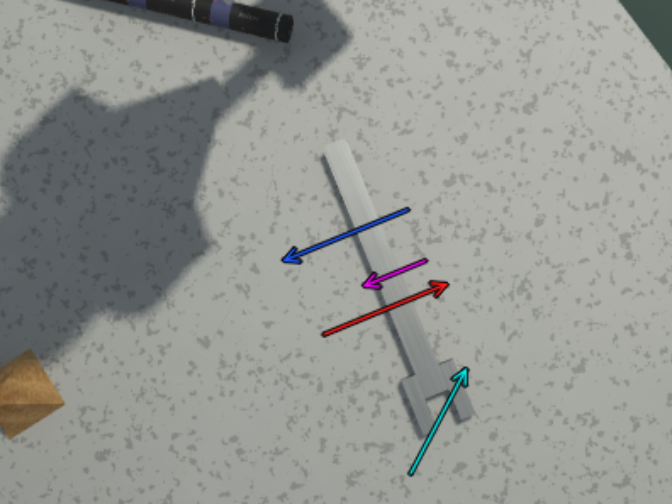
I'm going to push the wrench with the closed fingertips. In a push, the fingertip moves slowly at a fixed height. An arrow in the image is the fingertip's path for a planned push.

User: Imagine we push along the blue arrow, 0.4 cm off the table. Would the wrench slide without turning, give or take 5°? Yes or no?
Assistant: No
